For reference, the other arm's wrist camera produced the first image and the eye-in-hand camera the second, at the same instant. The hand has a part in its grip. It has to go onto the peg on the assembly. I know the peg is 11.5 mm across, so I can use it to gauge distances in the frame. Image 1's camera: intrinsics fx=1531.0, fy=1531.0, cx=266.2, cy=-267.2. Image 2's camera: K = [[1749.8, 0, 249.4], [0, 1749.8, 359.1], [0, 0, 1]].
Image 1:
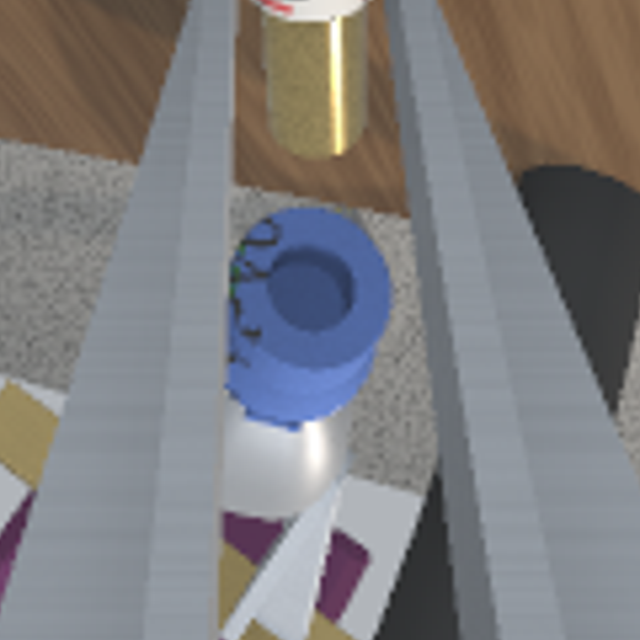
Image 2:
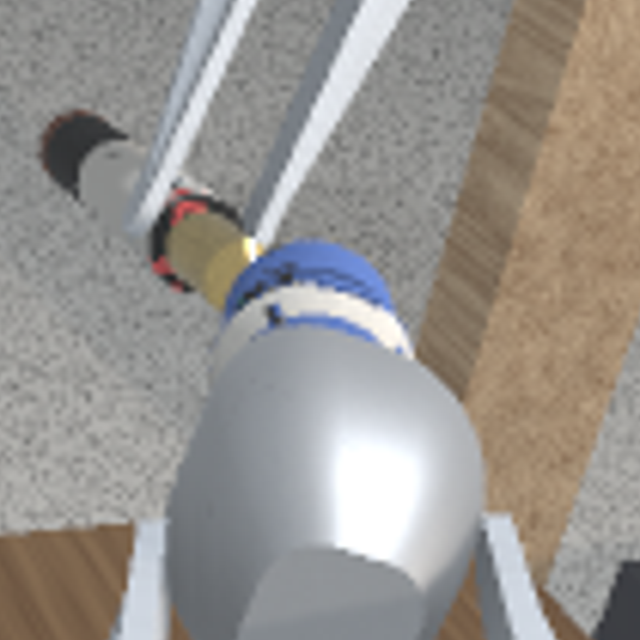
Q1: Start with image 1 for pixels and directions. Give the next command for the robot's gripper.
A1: Swing the part's tail end 11 degrees to the right and 15 degrees toward the viewer, pivoting on its leading end. Move the part 1.5 mm to the right and 1.4 mm away from the viewer. Then guide it straight on.
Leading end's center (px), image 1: [311, 286]
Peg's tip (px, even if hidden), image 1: [317, 129]
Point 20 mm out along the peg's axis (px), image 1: [321, 233]
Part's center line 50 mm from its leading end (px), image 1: [257, 398]
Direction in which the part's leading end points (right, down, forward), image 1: [0.15, -0.63, -0.77]
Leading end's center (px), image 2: [308, 320]
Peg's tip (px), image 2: [247, 283]
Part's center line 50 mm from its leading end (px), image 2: [321, 514]
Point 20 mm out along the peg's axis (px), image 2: [290, 318]
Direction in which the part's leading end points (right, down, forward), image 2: [0.00, -0.40, 0.91]
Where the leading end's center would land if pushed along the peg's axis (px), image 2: [242, 270]
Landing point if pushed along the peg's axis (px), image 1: [304, 139]
